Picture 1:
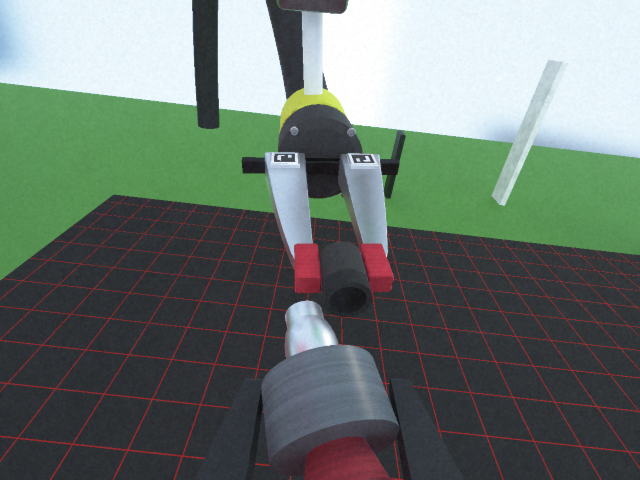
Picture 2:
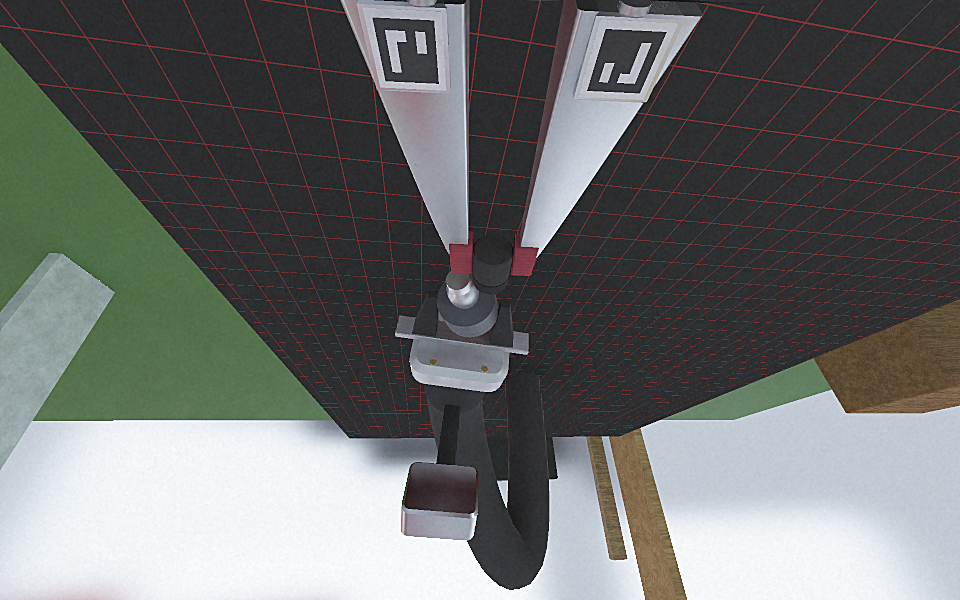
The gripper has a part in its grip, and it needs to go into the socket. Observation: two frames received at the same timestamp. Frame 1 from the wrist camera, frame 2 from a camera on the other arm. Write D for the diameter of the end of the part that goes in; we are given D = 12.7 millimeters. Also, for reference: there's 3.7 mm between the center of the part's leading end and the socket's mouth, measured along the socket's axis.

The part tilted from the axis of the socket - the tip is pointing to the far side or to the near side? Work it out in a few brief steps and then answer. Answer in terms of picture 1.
If it were straight, the part would be seen about 48° from end-on
It's seen about 54° from end-on
Its back end leans 54 - 48 = 6° to the far side, so its tip points to the near side
=> near side
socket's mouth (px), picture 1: x=348, y=300
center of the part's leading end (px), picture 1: x=303, y=312
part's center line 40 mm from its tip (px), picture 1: x=333, y=437
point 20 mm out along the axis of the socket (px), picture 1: x=357, y=348
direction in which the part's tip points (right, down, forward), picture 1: [-0.21, -0.65, 0.73]
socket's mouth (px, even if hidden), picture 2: x=490, y=278
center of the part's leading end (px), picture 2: x=457, y=279
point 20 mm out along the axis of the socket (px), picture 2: x=488, y=298
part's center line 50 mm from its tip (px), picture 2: x=472, y=315
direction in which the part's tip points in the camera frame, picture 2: [-0.13, -0.41, -0.90]
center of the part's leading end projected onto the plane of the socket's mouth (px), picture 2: x=457, y=275
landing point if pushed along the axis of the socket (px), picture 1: x=302, y=304
